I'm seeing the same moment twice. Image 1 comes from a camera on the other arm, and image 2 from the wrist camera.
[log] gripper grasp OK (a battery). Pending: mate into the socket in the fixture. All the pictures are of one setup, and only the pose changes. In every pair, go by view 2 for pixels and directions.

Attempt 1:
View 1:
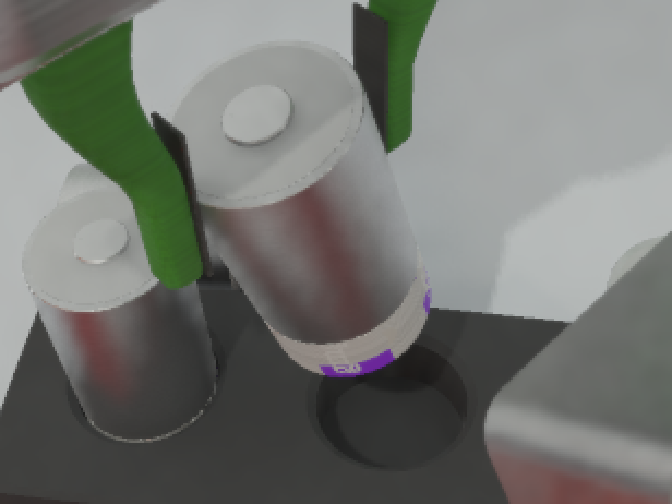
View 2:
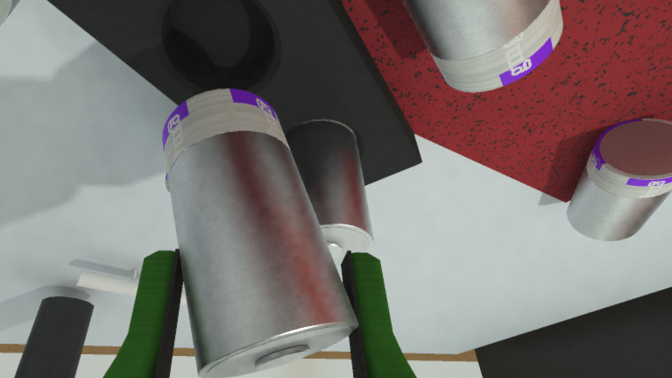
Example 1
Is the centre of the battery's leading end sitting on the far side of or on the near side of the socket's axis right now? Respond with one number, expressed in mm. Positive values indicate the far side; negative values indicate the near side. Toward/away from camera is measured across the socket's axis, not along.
+9
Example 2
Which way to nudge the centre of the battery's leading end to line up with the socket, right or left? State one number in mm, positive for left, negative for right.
+4
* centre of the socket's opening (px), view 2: (218, 50)

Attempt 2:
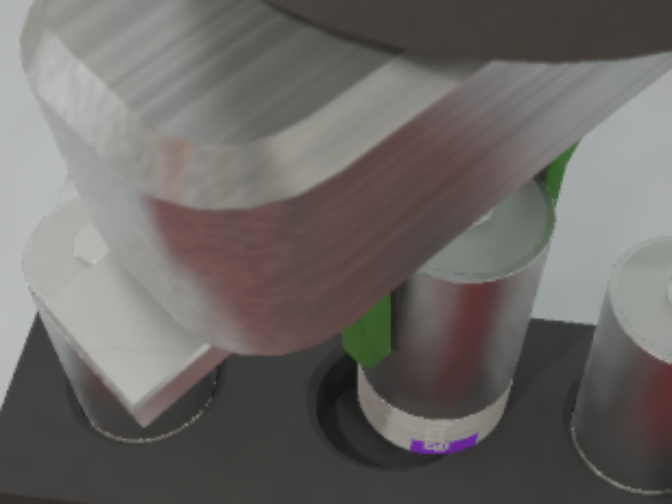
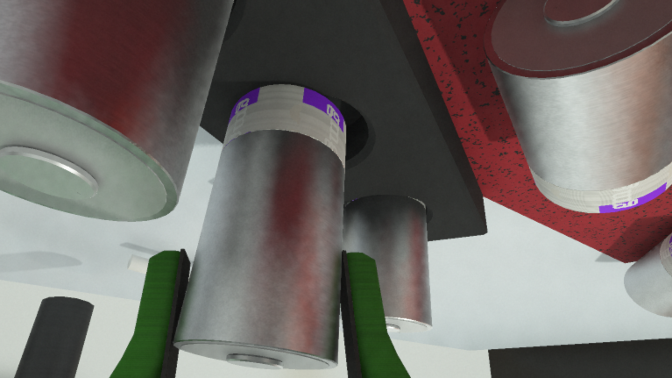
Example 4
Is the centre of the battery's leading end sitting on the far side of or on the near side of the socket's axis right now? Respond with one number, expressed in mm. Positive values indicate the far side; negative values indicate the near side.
-6
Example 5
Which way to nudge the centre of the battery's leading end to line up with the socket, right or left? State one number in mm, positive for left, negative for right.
-7
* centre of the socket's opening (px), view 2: (310, 140)

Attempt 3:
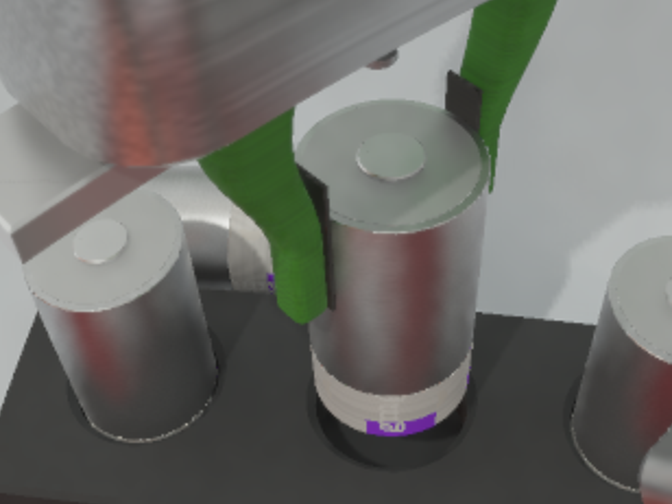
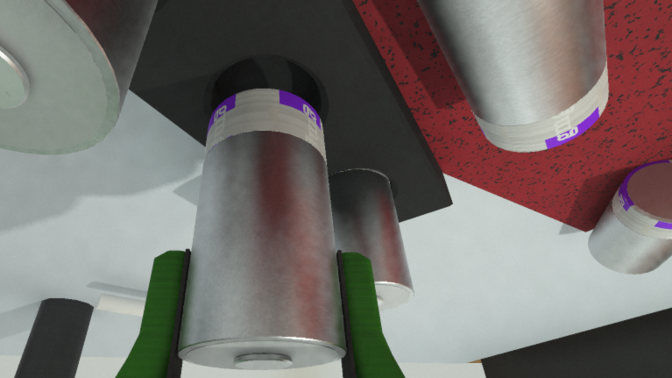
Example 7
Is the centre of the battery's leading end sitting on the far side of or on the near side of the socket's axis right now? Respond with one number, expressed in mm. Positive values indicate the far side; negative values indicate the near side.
0
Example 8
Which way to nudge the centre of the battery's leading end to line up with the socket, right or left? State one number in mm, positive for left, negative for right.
0
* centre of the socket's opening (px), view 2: (266, 112)

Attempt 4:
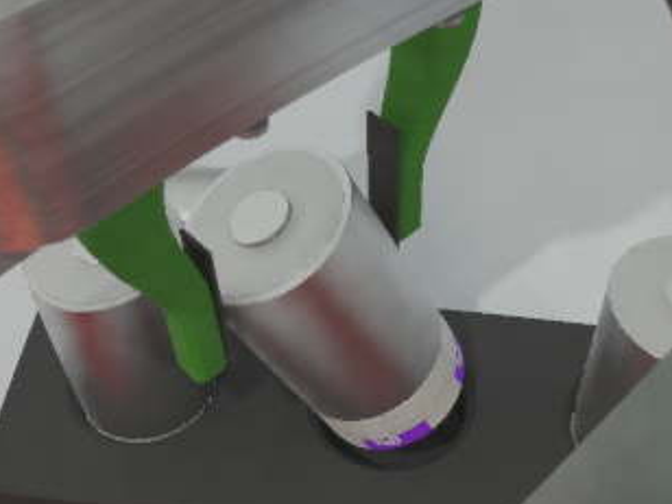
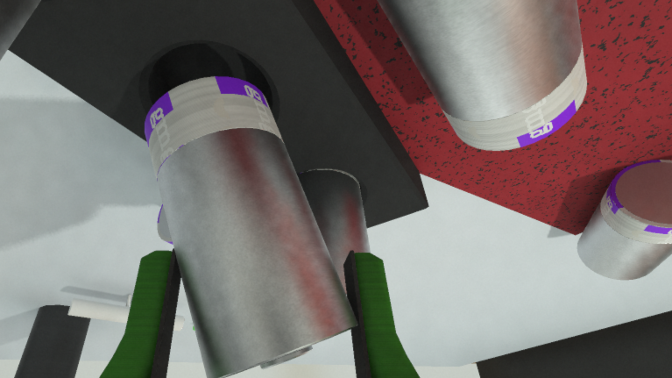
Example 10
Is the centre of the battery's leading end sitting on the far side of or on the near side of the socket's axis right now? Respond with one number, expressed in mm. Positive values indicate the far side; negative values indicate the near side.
0
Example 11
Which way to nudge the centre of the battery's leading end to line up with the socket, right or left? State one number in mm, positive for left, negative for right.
0
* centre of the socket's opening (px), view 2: (211, 106)

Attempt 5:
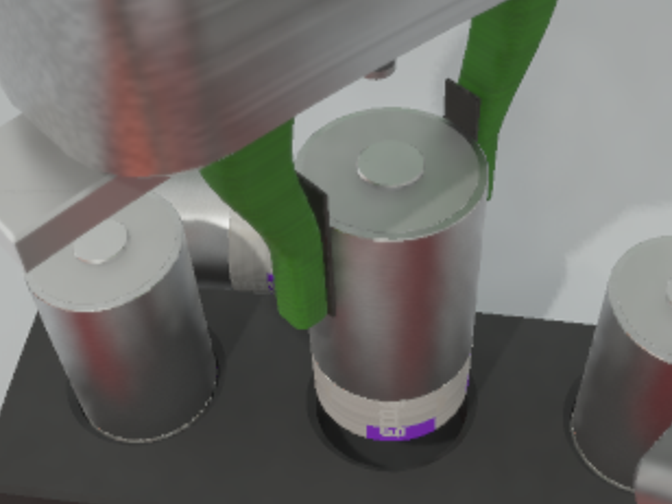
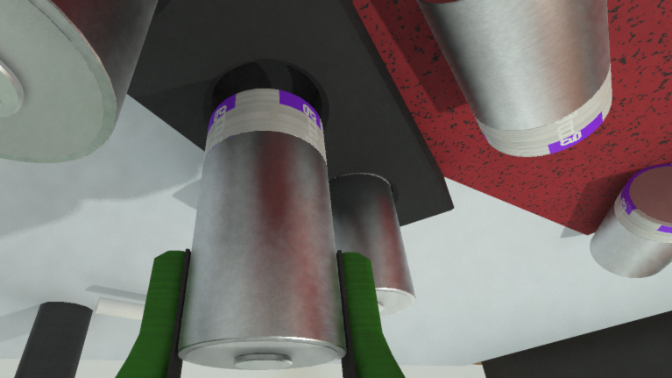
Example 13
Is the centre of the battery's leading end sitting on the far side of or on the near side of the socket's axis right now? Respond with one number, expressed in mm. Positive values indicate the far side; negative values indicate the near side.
0
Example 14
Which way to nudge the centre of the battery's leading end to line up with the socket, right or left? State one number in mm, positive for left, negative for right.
0
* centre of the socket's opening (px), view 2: (266, 116)

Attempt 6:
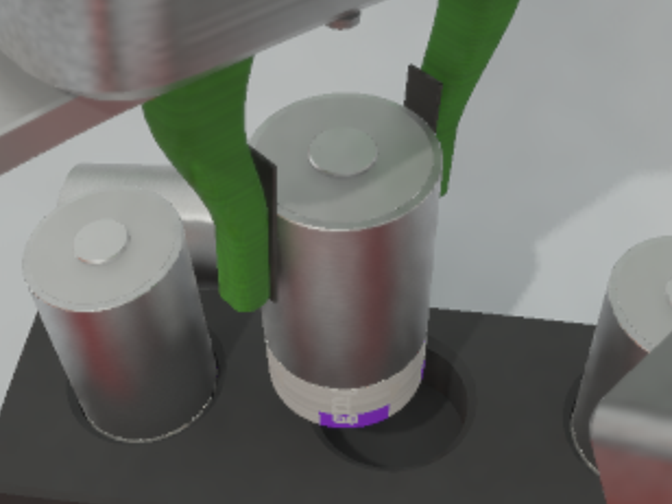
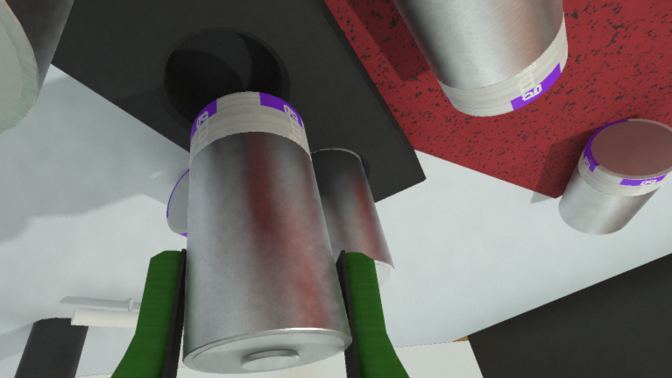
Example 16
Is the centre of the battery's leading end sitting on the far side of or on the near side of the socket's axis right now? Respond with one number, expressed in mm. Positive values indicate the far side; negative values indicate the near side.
+8
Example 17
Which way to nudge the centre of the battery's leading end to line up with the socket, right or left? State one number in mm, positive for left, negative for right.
+6
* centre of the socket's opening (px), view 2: (225, 92)
